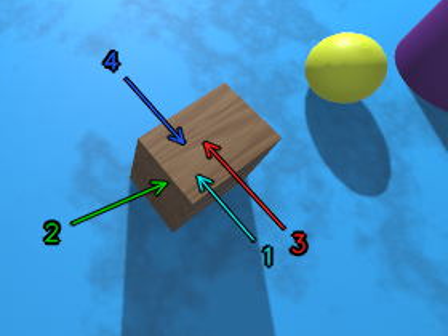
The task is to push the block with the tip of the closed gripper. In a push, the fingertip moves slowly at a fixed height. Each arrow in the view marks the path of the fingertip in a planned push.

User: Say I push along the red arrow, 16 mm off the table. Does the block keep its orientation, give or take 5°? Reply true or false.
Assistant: false
